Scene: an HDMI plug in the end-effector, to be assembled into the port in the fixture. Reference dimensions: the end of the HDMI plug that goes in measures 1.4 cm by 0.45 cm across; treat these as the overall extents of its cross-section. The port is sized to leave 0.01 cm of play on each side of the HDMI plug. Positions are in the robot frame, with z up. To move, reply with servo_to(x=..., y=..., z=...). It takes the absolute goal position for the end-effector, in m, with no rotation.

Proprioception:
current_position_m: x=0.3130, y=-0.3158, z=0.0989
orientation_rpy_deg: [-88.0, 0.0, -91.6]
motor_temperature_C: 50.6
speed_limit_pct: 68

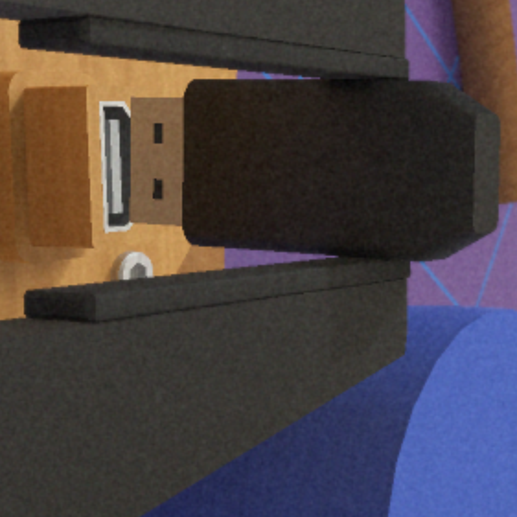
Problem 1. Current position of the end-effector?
x=0.3130, y=-0.3158, z=0.0989
